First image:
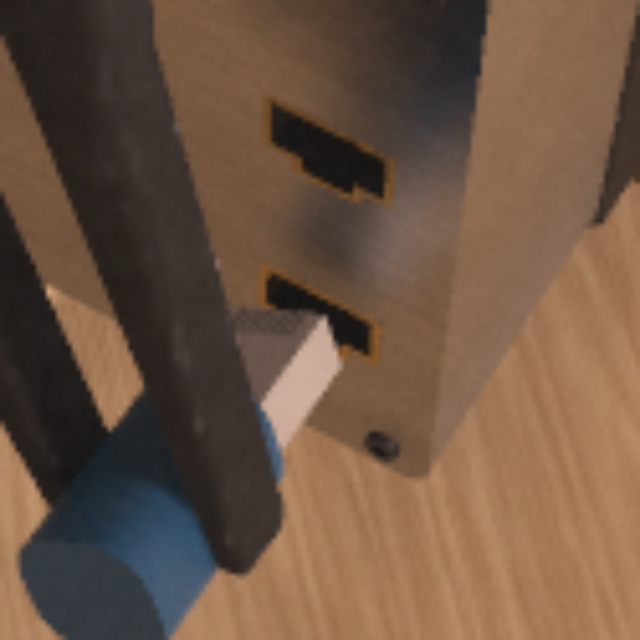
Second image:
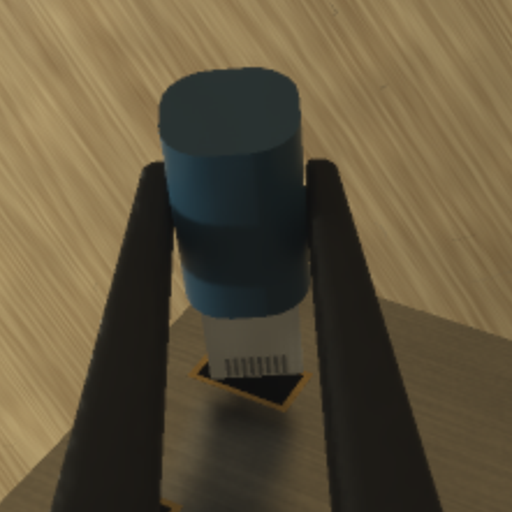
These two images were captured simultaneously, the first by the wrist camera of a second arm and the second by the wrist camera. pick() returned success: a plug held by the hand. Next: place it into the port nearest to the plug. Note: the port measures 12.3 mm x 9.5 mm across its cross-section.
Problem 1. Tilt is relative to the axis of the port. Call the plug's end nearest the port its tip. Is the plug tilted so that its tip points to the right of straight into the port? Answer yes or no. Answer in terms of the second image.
yes

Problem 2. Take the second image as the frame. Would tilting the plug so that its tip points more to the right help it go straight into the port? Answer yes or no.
no

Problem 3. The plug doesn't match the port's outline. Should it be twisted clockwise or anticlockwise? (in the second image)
clockwise

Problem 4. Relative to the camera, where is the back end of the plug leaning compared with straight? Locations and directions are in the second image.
Toward the camera

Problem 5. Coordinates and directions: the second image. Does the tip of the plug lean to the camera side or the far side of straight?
It leans to the far side, by 13°.

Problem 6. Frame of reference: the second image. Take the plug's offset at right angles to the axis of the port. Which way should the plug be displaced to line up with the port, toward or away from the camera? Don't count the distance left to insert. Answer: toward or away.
away
